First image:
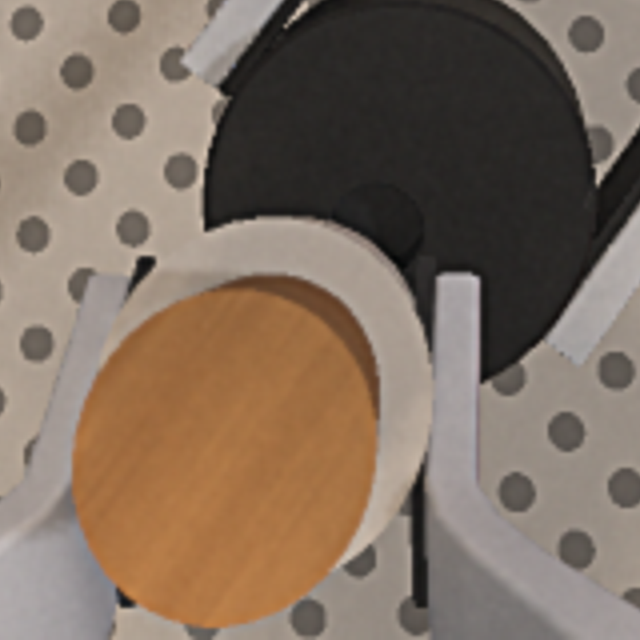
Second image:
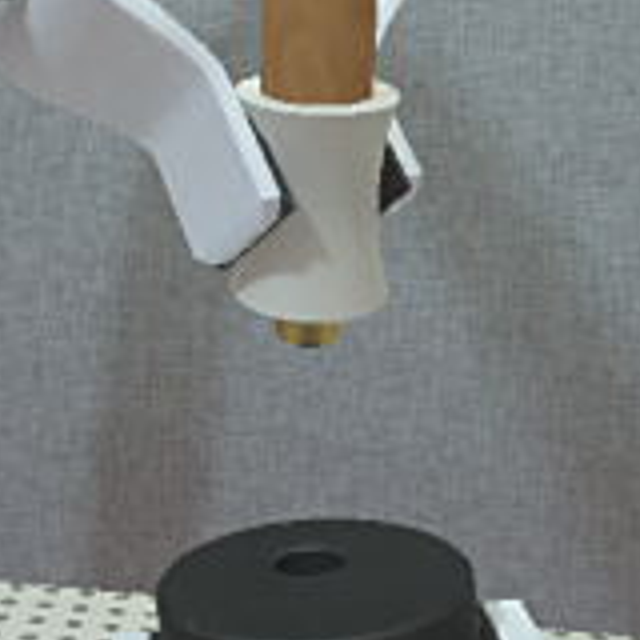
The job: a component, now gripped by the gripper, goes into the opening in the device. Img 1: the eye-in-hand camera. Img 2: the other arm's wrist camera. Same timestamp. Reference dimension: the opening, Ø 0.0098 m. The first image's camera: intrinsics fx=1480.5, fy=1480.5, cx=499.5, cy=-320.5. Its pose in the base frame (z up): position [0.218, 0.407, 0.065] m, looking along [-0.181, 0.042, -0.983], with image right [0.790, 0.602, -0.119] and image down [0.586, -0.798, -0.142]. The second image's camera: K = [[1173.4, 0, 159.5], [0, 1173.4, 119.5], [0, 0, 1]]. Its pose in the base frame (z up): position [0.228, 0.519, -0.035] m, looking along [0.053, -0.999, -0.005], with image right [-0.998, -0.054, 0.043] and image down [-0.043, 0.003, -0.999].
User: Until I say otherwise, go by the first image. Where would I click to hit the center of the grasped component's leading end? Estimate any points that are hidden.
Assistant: [296, 351]
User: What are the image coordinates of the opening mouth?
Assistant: [375, 233]
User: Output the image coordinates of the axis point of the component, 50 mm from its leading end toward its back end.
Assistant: [240, 431]
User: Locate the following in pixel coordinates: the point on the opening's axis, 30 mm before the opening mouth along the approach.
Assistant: [345, 346]
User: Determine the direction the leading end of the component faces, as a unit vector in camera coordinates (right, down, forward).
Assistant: [-0.07, 0.34, 0.94]
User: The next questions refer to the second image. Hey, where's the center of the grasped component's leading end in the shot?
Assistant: [306, 333]
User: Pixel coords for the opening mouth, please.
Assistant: [309, 560]
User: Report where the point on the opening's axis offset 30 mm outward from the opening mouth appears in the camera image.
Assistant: [285, 341]
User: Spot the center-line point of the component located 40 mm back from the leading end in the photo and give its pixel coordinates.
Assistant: [318, 51]
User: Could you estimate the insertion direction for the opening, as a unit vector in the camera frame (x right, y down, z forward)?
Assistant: [0.11, 0.99, 0.00]
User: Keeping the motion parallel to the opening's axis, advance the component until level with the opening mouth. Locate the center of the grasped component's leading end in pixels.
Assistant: [330, 550]
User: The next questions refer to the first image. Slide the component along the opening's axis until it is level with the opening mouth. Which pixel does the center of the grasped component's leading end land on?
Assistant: [336, 236]
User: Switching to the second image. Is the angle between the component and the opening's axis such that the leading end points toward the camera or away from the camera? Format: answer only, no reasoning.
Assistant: away
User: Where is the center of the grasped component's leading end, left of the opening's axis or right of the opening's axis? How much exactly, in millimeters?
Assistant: right, 3.0 mm
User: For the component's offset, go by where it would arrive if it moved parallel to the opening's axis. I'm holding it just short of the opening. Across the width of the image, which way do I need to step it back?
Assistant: To the left.
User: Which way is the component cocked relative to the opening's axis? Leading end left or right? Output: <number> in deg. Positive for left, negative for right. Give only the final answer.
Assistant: 7.5
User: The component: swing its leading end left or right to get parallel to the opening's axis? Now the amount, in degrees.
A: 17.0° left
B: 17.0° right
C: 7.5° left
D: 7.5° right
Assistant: D
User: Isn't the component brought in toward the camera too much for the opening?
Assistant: No
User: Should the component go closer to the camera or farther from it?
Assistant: Closer
